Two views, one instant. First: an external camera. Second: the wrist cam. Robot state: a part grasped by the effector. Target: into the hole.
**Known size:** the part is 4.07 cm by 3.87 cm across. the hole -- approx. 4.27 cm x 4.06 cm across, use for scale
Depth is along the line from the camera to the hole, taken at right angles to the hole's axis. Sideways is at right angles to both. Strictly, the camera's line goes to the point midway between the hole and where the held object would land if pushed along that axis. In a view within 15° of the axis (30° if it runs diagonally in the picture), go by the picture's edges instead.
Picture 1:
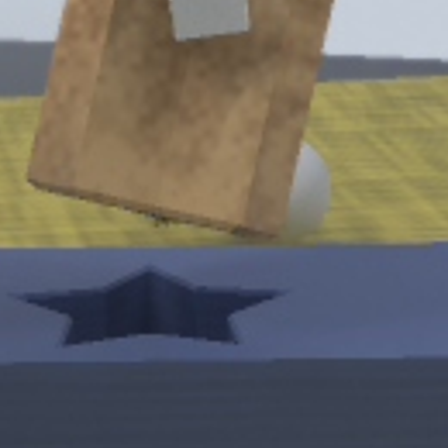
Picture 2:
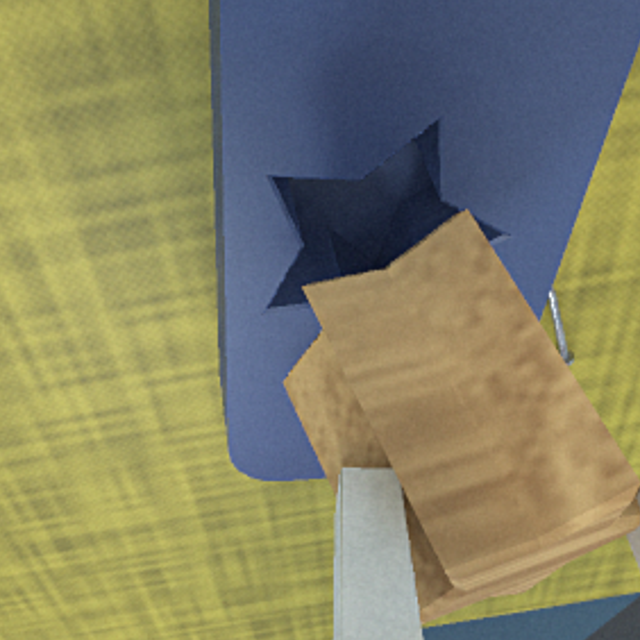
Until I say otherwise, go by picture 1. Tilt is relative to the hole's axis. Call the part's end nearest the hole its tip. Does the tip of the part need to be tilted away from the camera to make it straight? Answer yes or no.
yes
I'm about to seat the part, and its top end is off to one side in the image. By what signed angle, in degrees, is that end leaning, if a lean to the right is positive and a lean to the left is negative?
13°
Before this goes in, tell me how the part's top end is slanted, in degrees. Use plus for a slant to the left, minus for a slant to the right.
-13°
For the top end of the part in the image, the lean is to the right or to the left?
right
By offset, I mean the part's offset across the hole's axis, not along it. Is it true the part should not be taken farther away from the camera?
No
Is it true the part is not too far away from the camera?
Yes
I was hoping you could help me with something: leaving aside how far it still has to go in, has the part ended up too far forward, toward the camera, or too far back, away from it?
forward
